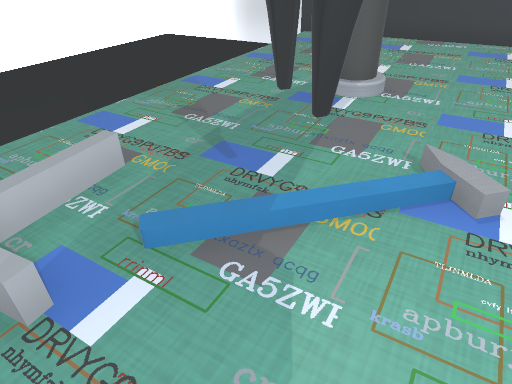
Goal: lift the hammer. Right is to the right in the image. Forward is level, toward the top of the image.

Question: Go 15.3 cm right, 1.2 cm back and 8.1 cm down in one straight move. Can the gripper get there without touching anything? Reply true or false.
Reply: false
